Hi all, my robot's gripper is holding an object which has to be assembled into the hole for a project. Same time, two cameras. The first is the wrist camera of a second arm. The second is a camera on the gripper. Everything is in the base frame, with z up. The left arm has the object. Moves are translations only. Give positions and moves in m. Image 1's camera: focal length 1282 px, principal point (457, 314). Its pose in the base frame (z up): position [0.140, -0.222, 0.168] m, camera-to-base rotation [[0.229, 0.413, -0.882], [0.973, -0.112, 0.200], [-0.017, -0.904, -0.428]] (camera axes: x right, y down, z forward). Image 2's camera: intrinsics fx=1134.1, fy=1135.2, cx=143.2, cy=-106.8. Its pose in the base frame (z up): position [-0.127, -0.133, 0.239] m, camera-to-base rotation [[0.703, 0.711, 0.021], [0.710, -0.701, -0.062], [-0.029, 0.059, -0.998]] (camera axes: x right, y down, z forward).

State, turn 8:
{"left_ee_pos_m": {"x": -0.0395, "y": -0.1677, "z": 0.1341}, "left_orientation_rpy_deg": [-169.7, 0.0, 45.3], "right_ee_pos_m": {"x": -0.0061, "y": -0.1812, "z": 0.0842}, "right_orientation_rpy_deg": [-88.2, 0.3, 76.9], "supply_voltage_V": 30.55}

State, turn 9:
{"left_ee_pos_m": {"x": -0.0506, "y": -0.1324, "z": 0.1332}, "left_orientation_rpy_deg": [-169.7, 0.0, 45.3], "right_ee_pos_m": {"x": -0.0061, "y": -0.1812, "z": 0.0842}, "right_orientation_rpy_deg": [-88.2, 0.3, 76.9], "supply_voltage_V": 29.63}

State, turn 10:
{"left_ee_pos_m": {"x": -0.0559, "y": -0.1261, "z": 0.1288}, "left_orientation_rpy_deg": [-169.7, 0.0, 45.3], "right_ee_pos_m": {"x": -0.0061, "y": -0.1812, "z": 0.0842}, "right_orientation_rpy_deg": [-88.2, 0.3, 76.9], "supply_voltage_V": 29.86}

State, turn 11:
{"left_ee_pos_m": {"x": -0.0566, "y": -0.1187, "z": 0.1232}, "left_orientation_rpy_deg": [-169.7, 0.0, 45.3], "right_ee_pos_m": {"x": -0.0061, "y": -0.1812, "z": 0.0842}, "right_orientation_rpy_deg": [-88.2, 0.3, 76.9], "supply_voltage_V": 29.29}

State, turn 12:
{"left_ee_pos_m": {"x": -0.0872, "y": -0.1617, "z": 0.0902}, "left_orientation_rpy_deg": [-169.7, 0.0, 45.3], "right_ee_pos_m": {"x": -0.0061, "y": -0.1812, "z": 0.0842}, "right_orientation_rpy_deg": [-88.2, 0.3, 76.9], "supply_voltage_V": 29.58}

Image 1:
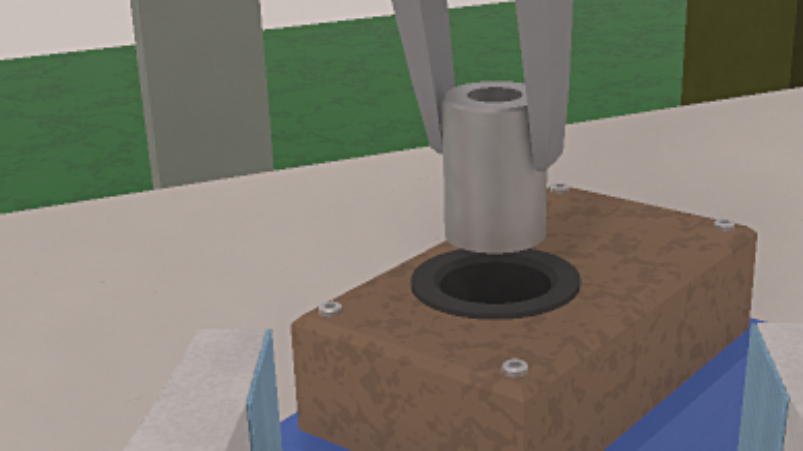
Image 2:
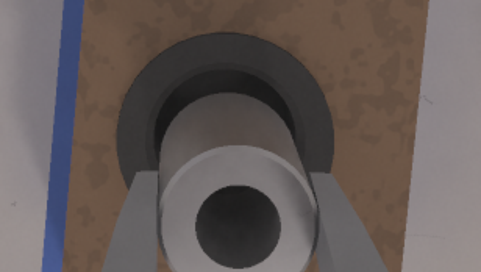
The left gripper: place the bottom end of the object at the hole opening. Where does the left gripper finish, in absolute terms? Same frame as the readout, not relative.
{"x": -0.0872, "y": -0.1617, "z": 0.0807}
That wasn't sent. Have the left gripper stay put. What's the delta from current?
{"x": 0.0000, "y": 0.0000, "z": 0.0000}
